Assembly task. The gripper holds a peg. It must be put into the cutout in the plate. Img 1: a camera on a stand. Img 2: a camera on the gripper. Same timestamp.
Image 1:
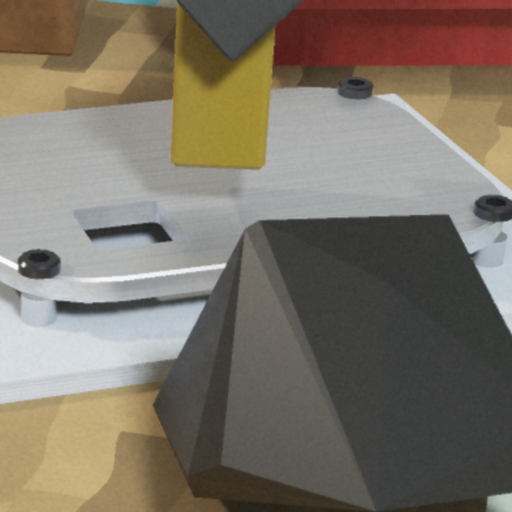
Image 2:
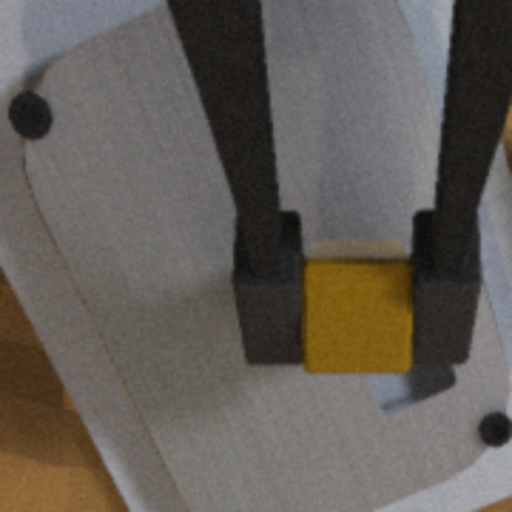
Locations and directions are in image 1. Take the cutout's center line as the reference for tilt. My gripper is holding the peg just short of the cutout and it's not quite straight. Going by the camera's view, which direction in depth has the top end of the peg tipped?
Away from the camera

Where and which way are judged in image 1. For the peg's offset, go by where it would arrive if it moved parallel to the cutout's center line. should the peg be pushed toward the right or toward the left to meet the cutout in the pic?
toward the left

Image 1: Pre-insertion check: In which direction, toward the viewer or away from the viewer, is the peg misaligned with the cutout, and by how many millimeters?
Away from the viewer, 9.4 mm

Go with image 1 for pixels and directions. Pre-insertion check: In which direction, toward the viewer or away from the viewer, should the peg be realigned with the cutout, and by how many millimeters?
Toward the viewer, 9.4 mm

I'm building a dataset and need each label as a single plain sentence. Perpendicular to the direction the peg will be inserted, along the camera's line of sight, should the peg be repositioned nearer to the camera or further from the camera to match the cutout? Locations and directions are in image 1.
It should be repositioned nearer to the camera.
